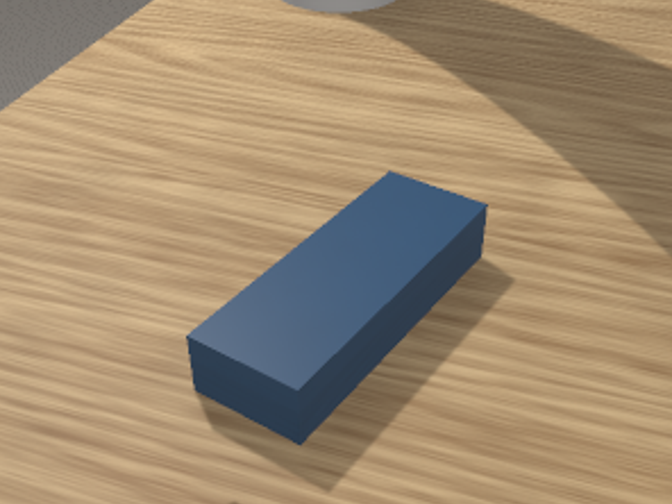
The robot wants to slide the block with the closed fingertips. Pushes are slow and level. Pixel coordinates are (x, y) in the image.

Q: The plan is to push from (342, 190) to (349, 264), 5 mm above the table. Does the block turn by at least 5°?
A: Yes
